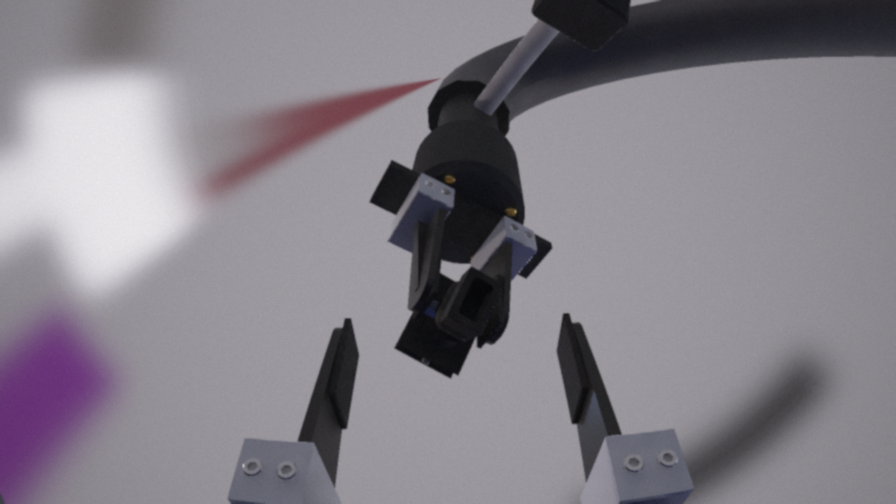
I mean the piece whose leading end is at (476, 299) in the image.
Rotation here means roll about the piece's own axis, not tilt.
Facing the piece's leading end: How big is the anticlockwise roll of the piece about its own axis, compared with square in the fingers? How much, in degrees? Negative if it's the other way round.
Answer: -8
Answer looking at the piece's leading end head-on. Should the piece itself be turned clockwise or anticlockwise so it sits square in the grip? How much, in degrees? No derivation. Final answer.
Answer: anticlockwise, 8°
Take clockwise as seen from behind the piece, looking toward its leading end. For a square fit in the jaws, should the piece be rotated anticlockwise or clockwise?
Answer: clockwise
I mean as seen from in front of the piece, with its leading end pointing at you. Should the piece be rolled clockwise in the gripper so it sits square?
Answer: no
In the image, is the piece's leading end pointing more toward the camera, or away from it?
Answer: toward
